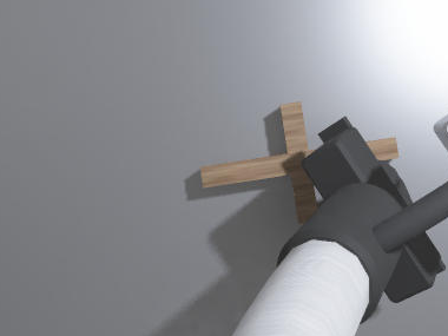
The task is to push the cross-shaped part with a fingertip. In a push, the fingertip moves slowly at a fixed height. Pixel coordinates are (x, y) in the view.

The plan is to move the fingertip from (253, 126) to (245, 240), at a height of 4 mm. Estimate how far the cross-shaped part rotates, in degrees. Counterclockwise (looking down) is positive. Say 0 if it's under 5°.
48
